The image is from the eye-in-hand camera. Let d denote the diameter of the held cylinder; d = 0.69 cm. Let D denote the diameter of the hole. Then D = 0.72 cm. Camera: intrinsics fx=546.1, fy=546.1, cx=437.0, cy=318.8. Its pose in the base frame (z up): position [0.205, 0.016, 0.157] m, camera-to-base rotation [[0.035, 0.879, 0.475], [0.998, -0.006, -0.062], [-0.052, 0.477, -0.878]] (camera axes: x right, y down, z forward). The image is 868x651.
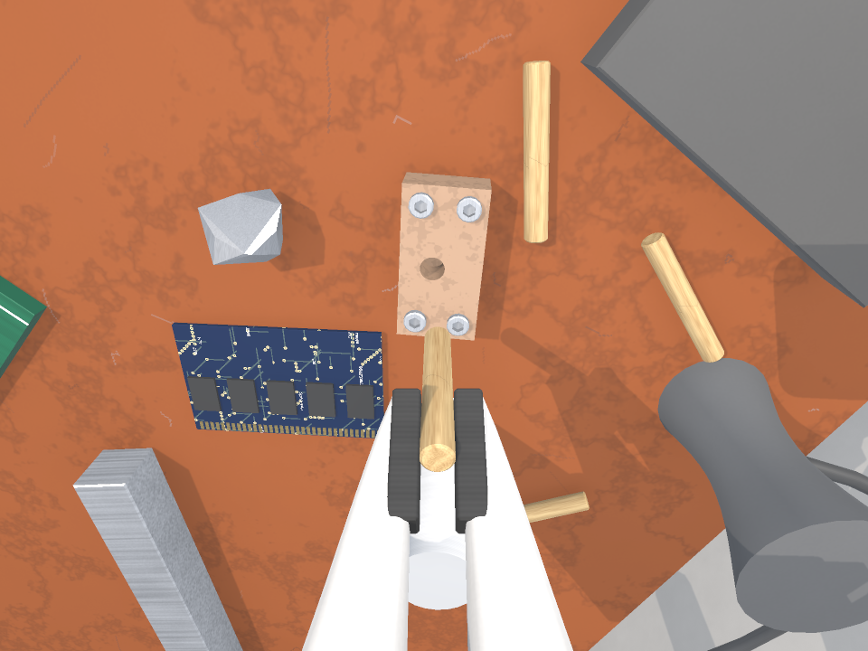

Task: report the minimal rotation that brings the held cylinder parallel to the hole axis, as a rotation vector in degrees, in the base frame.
[3, 1, 0]
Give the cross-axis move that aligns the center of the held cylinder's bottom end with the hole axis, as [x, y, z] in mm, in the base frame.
[-11.3, -2.2, 0.0]
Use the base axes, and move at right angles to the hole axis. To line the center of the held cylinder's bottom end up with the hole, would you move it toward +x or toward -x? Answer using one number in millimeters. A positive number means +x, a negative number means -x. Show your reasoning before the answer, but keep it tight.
Move to the right ≈ -3.8 mm, along [0.15, 0.99, 0.00]
Move further from the camera ≈ -10.8 mm, along [0.99, -0.15, 0.00]
x: -3.8 × 0.15 + -10.8 × 0.99 = -11.3 mm
=> -11.3
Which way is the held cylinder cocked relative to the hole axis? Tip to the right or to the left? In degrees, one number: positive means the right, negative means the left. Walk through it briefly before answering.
Tip at [437, 337]
30 mm back along its center line: [437, 404]
If it were straight, that would be at [430, 406]
The difference has a component of 6.7 px to the right
At about 4.59 px/mm, that's 6.7 / 4.59 = 1.5 mm
Its back end leans asin(1.5 / 30) = 3° that way, so its tip points to the left
=> -3
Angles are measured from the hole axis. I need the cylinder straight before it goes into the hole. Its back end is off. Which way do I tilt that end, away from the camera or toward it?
Away from the camera.
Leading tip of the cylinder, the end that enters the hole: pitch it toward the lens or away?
Toward the lens
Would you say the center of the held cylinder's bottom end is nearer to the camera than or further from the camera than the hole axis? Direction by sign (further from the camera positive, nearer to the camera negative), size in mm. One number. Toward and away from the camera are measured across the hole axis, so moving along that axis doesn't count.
10.8
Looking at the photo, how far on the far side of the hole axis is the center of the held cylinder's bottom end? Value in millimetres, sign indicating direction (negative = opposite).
10.8
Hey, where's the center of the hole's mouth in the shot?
[432, 269]
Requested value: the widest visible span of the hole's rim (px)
25
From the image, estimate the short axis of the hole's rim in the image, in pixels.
23
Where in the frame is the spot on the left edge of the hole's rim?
[419, 267]
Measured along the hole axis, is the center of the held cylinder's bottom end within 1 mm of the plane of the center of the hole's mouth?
no
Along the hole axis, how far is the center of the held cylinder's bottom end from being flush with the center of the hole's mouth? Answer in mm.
19.8 mm
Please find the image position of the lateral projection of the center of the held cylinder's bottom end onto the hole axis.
[427, 299]
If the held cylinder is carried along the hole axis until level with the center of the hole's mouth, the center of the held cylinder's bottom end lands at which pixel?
[440, 303]
